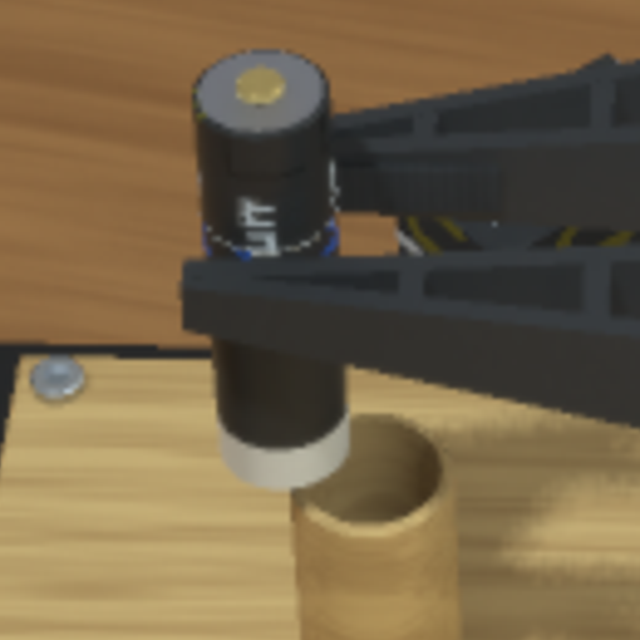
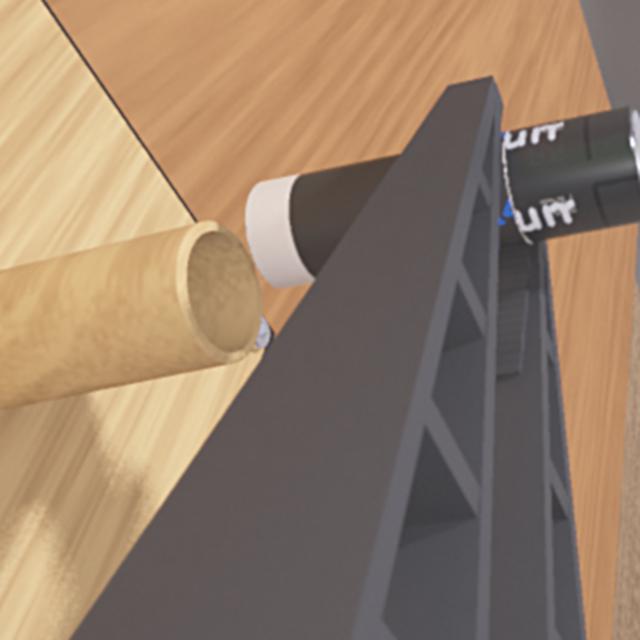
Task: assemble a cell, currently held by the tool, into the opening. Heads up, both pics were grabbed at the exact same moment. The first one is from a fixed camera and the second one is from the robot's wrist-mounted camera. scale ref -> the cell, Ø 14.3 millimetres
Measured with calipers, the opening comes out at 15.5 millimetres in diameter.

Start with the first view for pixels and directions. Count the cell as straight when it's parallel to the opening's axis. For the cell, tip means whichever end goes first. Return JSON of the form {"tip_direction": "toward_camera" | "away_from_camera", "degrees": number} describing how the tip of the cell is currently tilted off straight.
{"tip_direction": "toward_camera", "degrees": 2.2}

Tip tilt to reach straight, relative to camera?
2.2° away from the camera.

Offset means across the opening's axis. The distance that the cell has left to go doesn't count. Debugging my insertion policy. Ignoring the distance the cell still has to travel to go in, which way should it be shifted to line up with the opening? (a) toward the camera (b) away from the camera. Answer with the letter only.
a

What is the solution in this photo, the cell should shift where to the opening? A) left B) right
B

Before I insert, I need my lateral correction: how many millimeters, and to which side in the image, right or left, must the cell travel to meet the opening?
9 mm, right

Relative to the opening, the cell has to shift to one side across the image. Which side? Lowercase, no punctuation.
right
